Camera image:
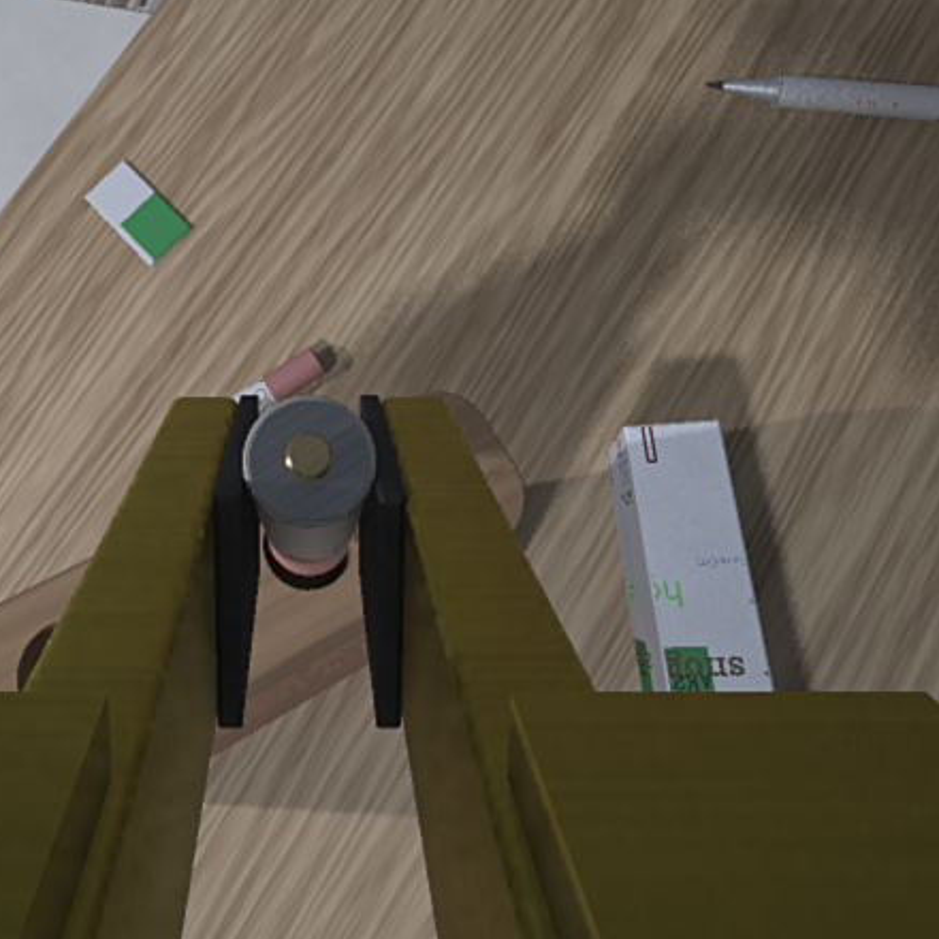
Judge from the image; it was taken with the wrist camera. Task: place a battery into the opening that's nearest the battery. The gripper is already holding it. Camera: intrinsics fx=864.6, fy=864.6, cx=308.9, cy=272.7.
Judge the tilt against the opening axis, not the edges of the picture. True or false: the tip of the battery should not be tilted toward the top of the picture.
True
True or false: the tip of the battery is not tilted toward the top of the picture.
False
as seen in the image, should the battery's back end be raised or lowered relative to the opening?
it should be raised.
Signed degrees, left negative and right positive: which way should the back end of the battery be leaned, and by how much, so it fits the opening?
+3.5°
